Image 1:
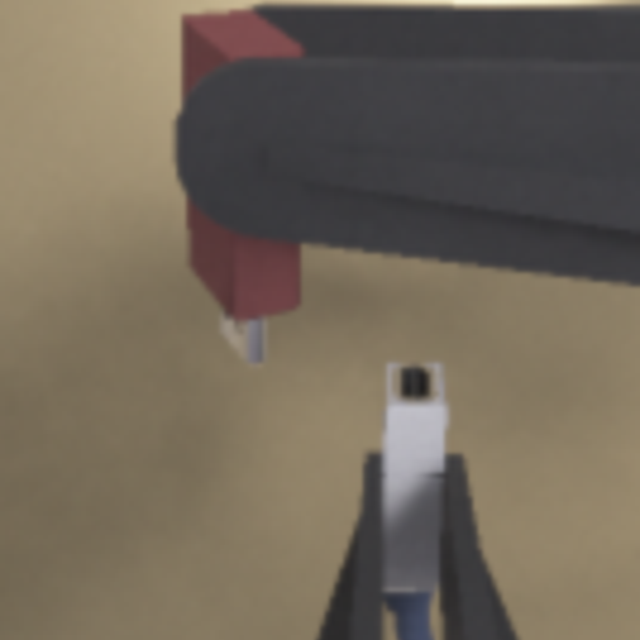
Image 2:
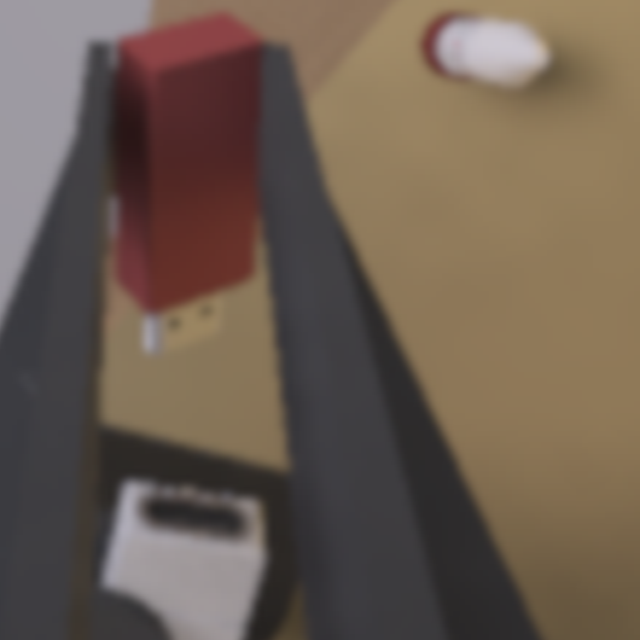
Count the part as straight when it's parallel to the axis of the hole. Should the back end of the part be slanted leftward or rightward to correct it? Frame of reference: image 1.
It should be slanted leftward.

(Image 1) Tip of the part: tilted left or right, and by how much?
Left by 2°

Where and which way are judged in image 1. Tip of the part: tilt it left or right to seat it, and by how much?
Right by 2°

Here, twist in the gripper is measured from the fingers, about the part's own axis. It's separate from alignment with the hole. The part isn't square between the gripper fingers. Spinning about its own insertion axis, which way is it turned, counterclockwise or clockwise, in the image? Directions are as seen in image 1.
counterclockwise

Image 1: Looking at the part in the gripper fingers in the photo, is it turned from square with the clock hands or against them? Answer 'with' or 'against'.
against

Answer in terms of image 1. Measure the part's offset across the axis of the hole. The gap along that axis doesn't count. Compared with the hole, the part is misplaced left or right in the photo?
Left

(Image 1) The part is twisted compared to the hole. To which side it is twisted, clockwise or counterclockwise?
Counterclockwise

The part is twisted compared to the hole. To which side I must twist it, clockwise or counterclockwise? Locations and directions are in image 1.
Clockwise

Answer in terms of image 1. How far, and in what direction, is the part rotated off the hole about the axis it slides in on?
30 degrees counterclockwise

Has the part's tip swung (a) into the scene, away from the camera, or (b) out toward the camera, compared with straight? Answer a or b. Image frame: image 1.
a
